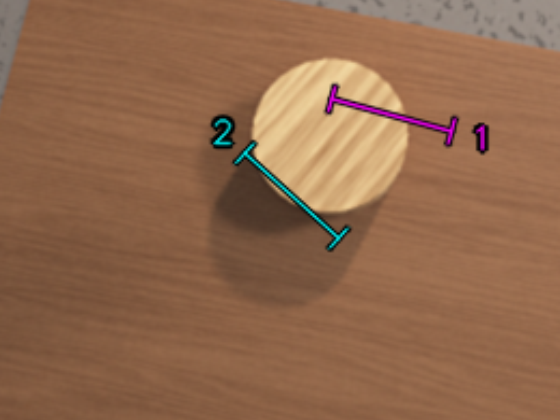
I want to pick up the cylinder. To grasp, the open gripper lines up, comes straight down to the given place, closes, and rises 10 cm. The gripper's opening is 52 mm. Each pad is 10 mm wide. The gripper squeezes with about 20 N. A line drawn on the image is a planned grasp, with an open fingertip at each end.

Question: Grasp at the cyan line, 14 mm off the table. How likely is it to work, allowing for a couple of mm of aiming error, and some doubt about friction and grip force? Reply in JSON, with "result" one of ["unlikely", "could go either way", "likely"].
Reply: {"result": "unlikely"}
